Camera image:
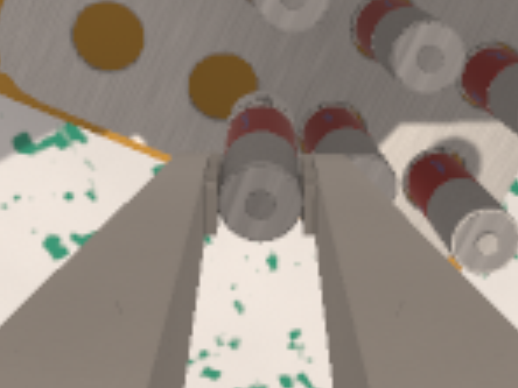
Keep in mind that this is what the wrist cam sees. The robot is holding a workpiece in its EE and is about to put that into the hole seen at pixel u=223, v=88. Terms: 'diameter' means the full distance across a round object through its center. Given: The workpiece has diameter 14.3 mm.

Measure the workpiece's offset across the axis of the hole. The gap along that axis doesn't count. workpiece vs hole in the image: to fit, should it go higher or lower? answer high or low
high

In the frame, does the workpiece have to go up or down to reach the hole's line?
It has to go up in the frame.

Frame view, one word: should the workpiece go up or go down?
up

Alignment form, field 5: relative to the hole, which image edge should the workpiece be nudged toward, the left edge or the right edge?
Left edge

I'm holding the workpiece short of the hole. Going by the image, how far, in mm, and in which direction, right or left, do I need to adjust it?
8.2 mm, left

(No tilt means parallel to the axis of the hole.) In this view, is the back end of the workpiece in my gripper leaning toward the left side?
Yes
